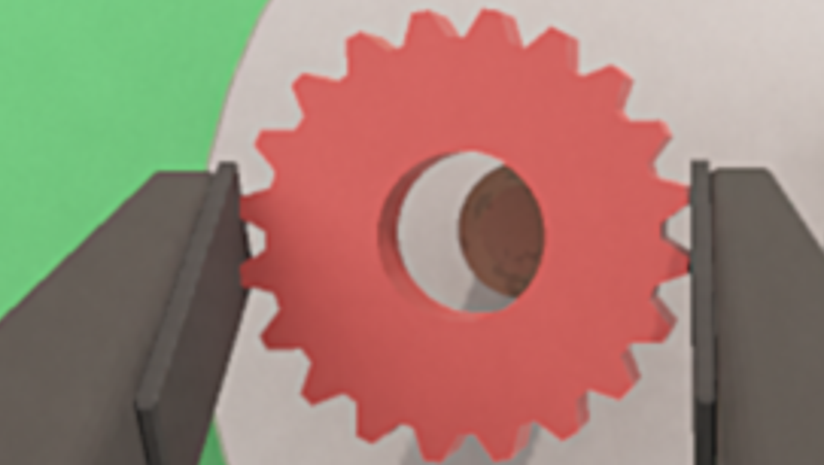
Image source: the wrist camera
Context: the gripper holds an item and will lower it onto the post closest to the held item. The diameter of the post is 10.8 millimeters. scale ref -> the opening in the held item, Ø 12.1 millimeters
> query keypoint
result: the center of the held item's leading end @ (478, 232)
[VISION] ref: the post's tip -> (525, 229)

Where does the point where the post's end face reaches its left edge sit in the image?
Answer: (480, 229)
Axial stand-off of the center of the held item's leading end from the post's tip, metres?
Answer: Can't tell exactly from nearly end-on: roughly 0.000 to 0.011 m. A look from the side would help.
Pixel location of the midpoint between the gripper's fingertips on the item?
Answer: (469, 217)
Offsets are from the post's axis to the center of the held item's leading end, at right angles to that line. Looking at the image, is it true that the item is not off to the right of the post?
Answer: Yes
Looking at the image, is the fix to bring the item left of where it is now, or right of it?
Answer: The fix is to bring it right.
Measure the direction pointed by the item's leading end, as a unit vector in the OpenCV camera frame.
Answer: [0.04, -0.02, 1.00]
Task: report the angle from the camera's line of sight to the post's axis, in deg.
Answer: 5°
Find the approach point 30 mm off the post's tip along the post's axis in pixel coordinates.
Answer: (487, 218)
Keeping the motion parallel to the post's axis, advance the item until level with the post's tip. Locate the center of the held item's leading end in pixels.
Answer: (483, 233)
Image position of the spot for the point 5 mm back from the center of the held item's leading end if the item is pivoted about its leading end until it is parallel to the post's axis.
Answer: (471, 231)
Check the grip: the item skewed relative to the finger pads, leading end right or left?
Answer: right
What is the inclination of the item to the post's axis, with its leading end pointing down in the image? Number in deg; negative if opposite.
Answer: -3
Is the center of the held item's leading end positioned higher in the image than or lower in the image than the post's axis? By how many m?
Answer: 0.000 m
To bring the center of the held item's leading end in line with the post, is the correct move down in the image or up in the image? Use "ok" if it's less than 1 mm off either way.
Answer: ok
